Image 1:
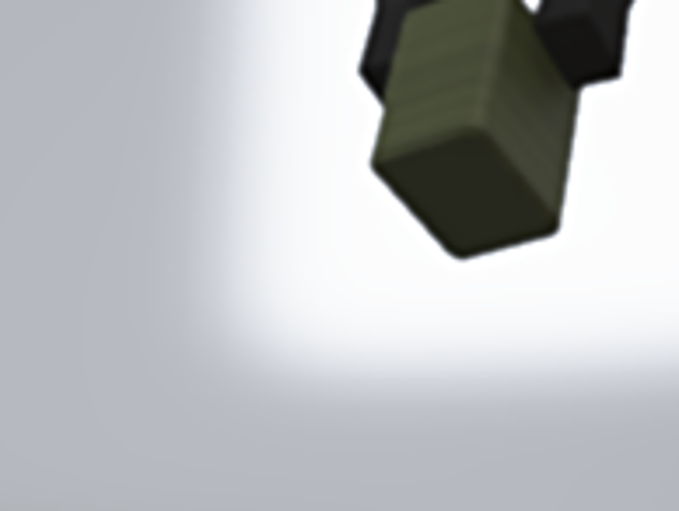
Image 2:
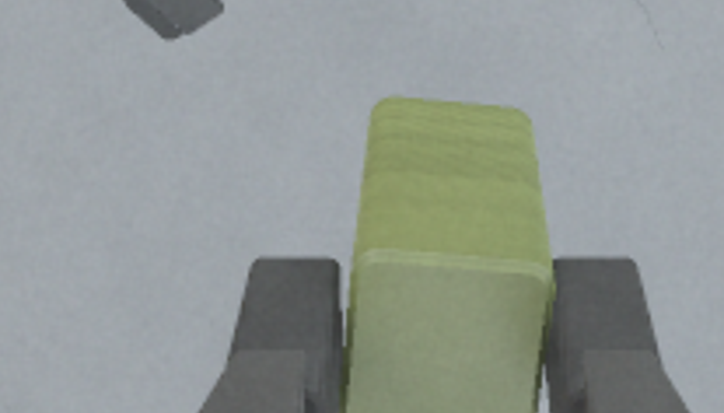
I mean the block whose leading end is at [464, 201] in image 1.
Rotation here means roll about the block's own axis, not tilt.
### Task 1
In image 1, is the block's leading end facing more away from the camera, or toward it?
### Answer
toward
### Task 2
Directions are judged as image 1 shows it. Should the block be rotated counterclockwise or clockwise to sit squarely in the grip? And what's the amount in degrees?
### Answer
6° clockwise
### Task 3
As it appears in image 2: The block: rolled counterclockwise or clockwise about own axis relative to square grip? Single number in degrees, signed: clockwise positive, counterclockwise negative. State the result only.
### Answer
6
